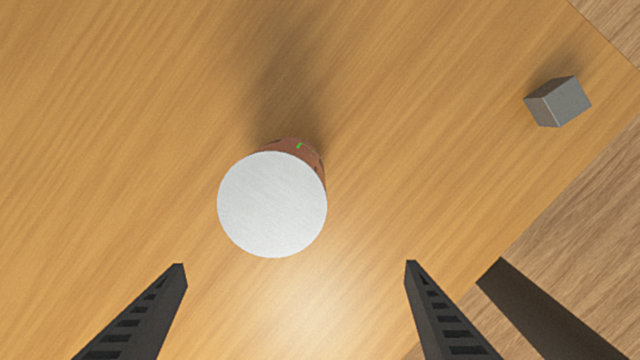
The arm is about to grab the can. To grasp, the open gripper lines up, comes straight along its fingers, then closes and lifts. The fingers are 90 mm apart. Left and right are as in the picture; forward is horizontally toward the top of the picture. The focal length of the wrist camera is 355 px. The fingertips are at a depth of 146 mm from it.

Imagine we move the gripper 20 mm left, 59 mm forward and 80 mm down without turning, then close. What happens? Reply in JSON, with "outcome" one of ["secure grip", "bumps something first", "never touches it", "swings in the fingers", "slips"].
{"outcome": "never touches it"}
